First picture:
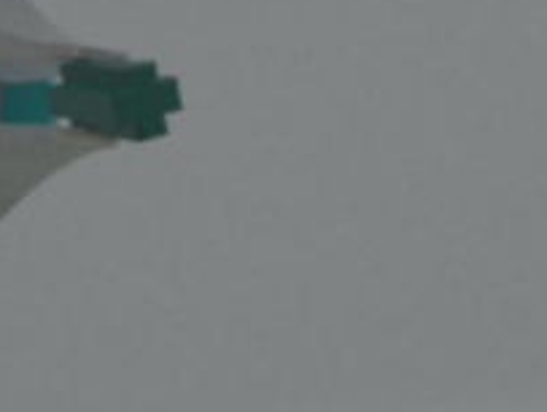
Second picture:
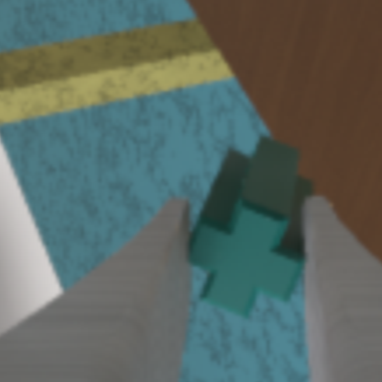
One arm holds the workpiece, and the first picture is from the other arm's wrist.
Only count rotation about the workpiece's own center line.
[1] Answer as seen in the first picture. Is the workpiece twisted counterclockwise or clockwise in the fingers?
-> counterclockwise
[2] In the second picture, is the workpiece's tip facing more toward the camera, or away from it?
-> away
